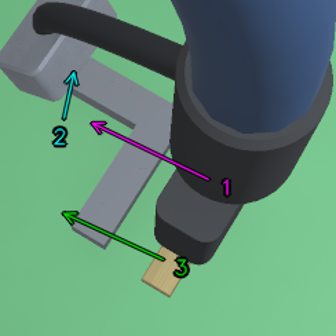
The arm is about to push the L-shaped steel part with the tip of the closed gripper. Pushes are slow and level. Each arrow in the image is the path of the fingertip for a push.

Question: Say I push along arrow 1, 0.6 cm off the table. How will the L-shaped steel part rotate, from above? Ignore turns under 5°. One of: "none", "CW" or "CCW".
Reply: none

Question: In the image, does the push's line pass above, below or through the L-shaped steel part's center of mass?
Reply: Through it

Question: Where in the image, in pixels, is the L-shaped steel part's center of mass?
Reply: (117, 135)

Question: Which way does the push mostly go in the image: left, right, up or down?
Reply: left

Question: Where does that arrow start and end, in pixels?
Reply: From (208, 179) to (92, 123)
